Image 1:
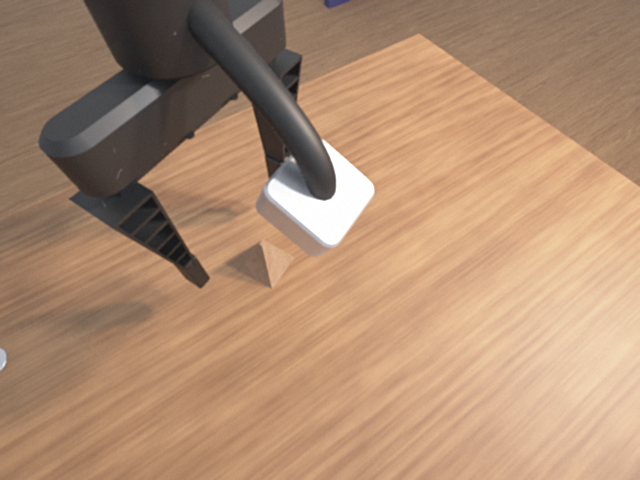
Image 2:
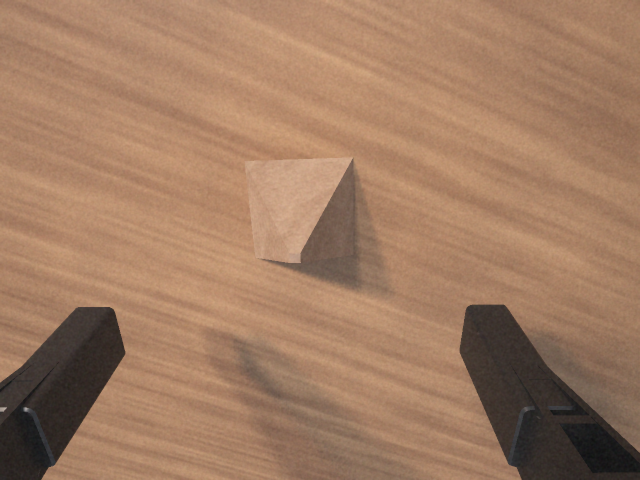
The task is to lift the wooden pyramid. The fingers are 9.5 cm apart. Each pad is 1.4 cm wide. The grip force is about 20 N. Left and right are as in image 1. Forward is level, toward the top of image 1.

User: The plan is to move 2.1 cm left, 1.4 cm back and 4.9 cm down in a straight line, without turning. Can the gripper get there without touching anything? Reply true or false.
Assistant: false
